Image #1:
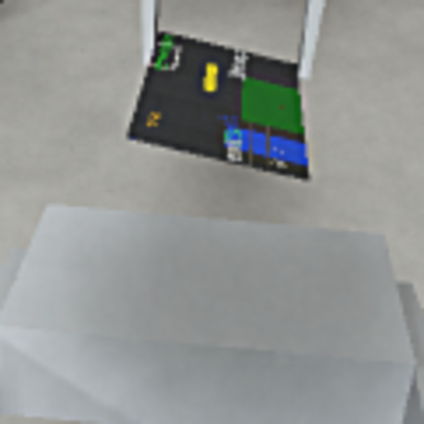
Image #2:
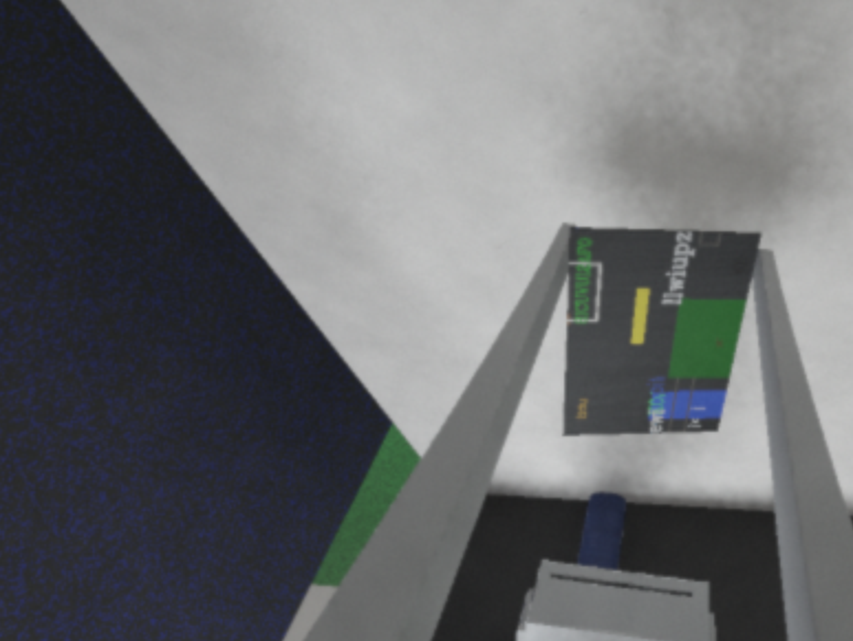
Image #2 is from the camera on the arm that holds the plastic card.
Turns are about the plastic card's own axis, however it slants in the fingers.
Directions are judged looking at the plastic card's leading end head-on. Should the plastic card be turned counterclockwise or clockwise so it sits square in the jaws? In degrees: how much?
9.5 degrees counterclockwise
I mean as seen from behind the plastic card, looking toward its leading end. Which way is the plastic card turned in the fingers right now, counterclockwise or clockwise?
counterclockwise
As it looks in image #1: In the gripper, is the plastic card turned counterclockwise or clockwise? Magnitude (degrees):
9.5 degrees clockwise
